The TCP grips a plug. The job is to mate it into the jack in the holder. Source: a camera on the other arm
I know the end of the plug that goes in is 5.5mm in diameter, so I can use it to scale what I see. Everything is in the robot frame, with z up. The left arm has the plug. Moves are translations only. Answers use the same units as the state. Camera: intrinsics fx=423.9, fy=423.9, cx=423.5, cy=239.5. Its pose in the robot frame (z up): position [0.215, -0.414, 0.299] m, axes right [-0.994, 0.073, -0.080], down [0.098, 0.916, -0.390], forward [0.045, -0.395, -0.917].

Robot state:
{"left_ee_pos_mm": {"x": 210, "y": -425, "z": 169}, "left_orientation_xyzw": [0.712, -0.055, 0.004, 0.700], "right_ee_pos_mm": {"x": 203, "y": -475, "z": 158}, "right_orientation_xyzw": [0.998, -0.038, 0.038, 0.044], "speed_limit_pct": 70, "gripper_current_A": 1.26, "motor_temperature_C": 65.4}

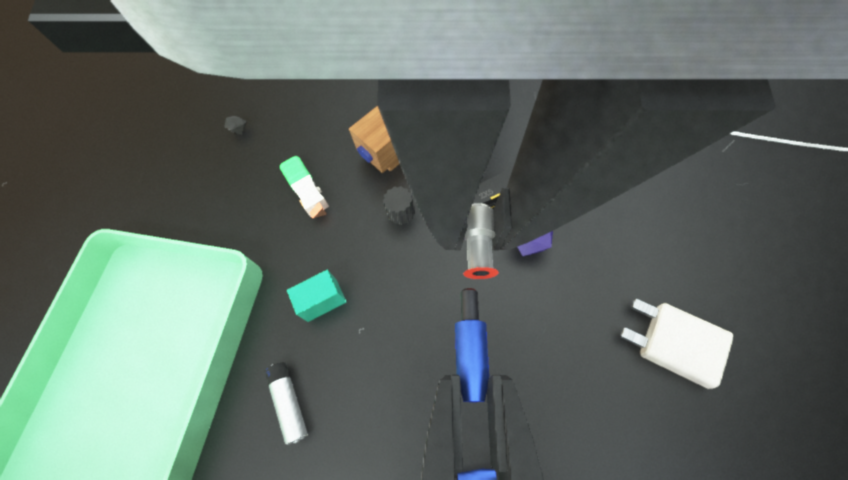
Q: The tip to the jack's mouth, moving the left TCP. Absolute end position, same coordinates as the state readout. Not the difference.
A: {"x": 205, "y": -431, "z": 167}
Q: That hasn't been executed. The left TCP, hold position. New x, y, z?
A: {"x": 210, "y": -425, "z": 169}
